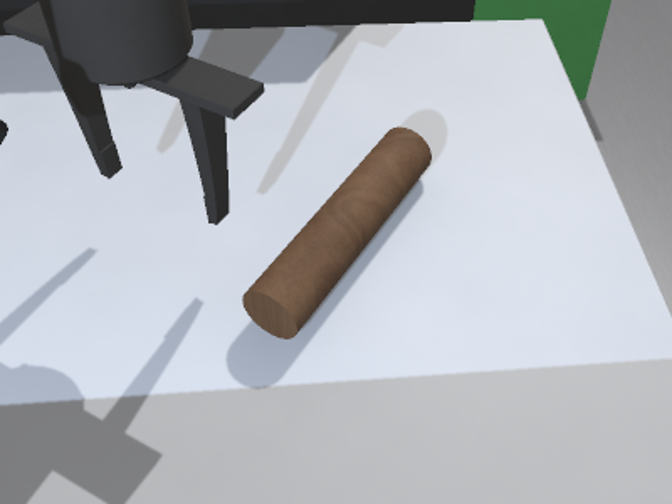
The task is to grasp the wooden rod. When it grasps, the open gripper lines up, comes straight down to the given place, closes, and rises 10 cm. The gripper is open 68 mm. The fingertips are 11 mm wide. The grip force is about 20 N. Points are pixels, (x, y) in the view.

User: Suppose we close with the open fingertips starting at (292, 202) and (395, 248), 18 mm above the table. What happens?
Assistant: It's held firmly, and lifts cleanly.
